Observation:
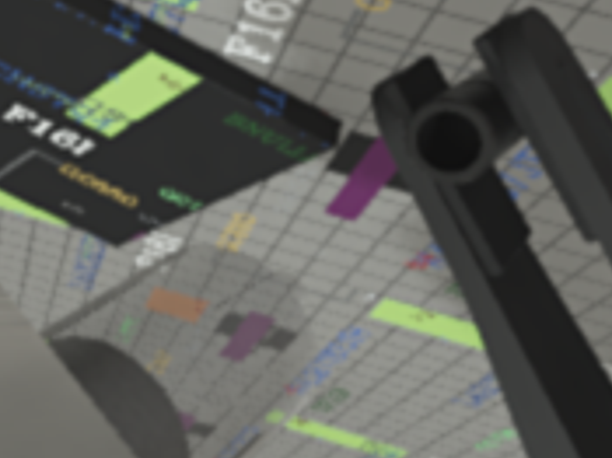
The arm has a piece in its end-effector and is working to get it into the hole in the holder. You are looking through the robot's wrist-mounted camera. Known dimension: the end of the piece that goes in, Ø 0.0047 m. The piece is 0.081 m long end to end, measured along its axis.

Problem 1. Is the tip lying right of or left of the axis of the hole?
Right
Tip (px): [284, 291]
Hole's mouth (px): [448, 142]
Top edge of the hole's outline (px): [452, 111]
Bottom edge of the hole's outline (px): [444, 172]
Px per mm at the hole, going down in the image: 8.1
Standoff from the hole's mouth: 53.1 mm
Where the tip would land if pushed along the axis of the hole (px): [471, 146]
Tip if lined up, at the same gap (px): [256, 283]
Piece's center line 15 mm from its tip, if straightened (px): [204, 354]
